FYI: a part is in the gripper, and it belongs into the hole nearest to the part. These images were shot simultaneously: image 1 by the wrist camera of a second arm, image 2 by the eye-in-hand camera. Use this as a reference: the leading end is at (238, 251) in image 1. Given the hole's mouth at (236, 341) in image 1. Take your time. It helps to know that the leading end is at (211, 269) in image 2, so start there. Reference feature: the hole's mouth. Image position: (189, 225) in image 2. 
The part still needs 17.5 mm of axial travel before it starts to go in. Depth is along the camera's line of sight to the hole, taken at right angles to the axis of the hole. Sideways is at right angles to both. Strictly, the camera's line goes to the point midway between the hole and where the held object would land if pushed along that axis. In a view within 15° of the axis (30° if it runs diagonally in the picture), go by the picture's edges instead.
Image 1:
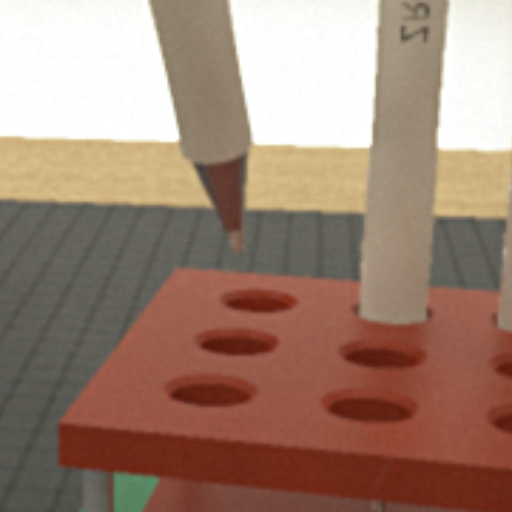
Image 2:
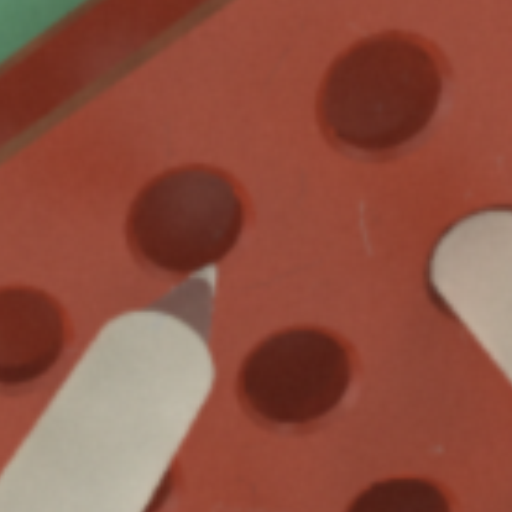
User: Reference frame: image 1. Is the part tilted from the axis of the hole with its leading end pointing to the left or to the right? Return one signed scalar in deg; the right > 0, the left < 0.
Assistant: 10.6
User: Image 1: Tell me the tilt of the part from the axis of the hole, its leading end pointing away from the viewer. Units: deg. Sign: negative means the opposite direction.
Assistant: 21.8
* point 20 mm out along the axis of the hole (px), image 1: (240, 238)
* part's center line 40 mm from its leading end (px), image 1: (201, 64)
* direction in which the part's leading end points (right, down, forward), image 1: [0.22, 0.77, 0.60]
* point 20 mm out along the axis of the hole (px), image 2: (214, 278)
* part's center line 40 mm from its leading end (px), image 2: (105, 440)
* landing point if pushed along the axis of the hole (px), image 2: (190, 223)
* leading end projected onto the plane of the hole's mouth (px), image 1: (235, 341)
